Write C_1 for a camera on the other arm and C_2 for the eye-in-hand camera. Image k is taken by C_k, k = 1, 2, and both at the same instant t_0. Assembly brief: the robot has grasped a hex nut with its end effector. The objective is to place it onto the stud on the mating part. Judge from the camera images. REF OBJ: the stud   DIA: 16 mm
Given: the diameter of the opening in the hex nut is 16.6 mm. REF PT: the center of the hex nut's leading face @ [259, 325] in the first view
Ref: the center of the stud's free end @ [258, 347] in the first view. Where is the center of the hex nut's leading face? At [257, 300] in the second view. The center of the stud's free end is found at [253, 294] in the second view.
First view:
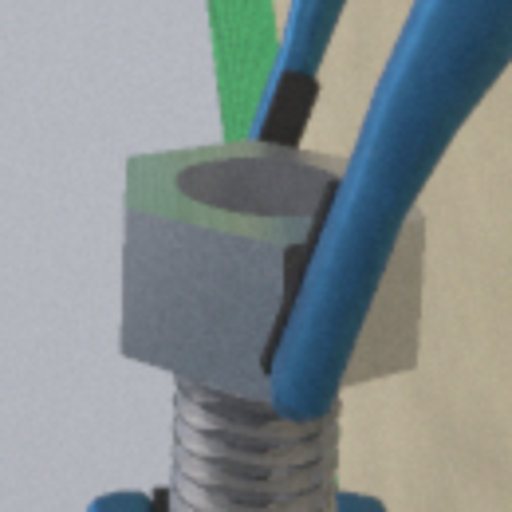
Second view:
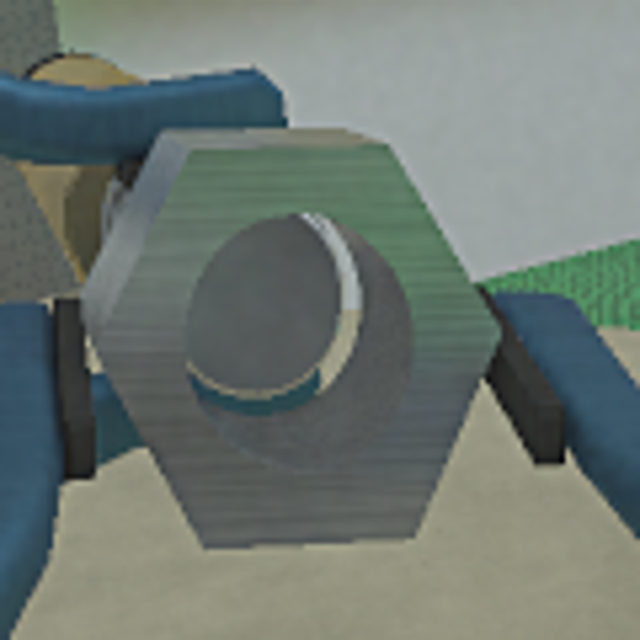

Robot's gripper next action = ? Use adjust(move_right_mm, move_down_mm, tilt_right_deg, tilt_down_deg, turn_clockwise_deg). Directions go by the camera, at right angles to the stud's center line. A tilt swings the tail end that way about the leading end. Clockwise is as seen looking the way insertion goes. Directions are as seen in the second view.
adjust(0.2, 0.0, 0, 0, 0)
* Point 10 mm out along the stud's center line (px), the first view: [262, 245]
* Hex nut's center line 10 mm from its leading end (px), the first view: [263, 222]
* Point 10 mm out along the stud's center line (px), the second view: [282, 321]
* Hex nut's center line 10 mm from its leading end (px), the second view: [288, 328]
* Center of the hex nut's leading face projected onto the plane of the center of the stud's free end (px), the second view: [251, 294]
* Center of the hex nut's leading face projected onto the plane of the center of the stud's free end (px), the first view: [258, 348]
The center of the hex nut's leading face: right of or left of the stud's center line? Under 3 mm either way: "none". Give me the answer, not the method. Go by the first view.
none
